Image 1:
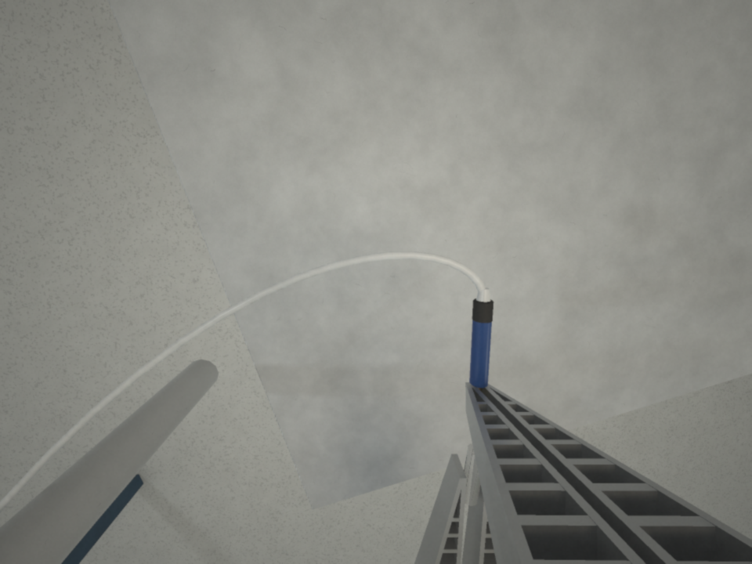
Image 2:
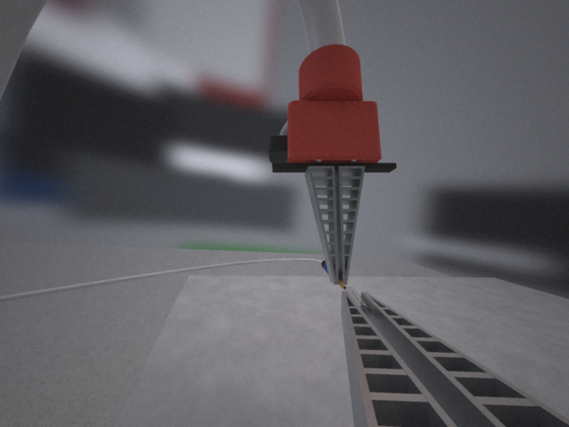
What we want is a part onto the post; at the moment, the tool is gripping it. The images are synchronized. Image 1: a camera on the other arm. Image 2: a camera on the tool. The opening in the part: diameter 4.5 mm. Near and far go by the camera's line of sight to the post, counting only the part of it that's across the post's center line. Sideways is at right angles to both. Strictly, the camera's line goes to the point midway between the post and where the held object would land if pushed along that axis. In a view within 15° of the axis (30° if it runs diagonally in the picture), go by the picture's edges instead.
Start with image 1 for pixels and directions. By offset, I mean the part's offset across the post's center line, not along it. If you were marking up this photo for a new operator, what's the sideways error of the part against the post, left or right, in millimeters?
Right, 1 mm
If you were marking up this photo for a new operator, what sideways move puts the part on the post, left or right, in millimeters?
Left, 1 mm
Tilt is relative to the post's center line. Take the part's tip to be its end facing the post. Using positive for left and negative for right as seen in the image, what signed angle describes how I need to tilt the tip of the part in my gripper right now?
6°
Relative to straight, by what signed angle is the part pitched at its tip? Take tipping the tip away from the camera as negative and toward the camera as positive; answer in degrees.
-2°
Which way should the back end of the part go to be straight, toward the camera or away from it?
Away from the camera, by 2°.
